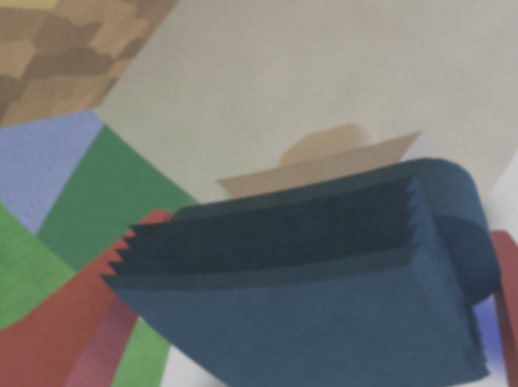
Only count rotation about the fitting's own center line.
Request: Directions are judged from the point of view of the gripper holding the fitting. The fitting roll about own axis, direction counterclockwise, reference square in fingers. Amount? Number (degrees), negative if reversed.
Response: 18
